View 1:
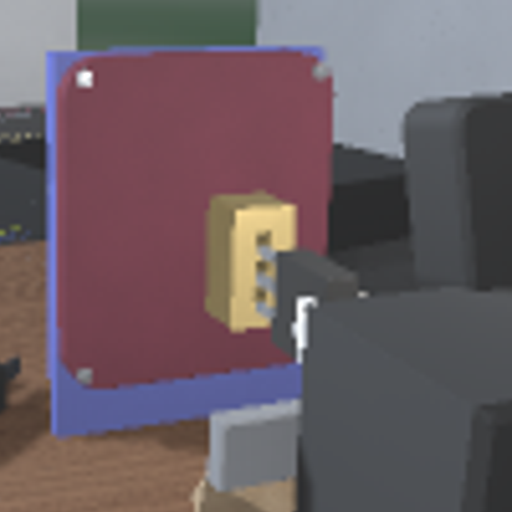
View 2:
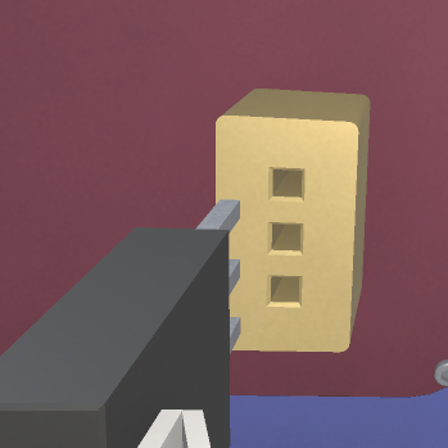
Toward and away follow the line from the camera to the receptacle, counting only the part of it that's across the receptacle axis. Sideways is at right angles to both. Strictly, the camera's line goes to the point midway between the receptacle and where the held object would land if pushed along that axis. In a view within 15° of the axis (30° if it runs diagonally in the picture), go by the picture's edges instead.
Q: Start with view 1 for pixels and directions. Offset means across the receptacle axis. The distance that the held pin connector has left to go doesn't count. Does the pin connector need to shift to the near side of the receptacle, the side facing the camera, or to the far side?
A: far

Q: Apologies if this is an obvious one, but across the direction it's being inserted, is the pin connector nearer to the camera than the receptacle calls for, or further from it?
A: nearer

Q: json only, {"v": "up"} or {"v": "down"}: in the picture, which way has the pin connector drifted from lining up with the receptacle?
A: {"v": "down"}
